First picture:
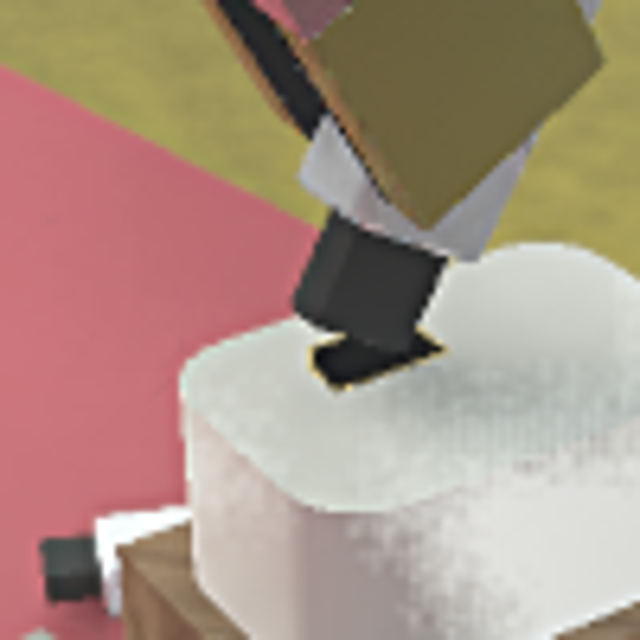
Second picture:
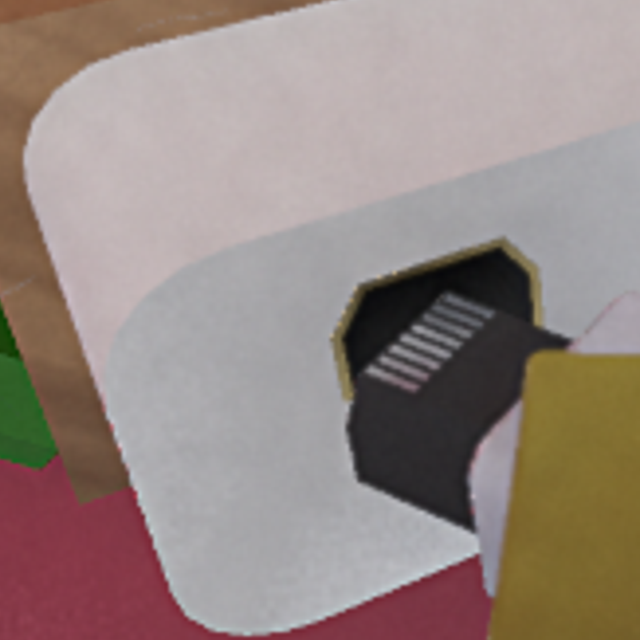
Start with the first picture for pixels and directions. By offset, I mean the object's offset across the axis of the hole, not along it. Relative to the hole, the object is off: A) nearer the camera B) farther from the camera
A

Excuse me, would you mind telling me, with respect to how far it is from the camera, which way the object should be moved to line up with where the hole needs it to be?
Farther from the camera

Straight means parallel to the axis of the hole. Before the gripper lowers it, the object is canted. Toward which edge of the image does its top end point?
Right

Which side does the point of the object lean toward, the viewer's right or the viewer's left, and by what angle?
The viewer's left, 25.8°

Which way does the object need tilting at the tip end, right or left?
Right

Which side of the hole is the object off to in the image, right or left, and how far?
Left, 3 mm

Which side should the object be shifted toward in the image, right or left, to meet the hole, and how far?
Right, 3 mm

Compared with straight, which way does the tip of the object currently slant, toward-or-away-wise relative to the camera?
Toward the camera
